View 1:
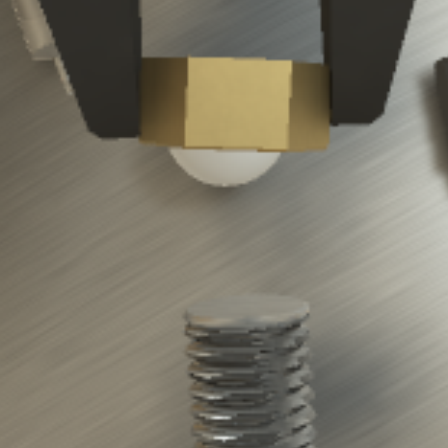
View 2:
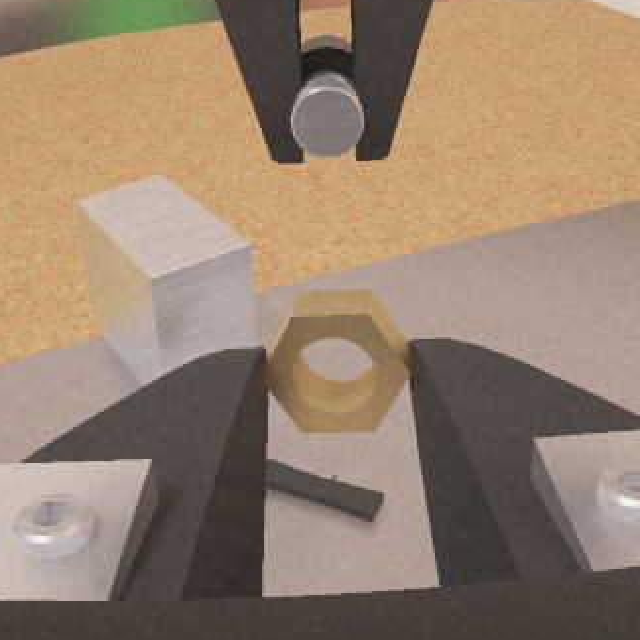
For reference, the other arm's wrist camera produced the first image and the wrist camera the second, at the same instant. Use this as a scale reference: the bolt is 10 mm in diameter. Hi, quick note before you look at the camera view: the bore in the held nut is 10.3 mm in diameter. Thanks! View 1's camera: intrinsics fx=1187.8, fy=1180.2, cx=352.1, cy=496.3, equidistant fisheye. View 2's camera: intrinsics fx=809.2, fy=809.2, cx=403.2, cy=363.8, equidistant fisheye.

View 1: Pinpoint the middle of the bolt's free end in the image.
[245, 305]
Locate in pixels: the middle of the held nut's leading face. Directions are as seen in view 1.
[233, 146]
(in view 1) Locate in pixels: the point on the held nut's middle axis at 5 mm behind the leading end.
[235, 95]
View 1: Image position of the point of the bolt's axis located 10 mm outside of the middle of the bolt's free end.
[238, 175]
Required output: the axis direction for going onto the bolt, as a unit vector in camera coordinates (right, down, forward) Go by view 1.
[0.03, 0.94, 0.35]
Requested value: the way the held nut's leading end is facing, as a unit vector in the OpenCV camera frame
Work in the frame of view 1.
[-0.06, 0.94, 0.33]
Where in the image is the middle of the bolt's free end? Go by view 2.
[327, 122]
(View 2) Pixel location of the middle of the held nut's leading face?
[339, 346]
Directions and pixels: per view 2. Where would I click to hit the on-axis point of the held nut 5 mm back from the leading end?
[336, 363]
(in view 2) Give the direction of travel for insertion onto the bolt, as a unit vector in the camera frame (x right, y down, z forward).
[-0.10, -0.43, 0.90]
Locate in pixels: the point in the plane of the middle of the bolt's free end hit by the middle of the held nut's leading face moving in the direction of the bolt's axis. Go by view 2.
[337, 316]
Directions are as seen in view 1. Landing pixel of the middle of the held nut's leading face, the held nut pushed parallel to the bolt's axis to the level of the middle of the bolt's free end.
[239, 252]
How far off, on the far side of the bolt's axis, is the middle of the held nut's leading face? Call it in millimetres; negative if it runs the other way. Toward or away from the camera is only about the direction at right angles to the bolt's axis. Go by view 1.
27.7
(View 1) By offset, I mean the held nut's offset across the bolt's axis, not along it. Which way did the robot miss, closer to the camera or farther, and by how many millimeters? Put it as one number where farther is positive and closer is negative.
+27.7 mm
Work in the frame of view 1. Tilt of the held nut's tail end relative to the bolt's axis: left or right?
Right
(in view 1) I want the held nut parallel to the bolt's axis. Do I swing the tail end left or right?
Left
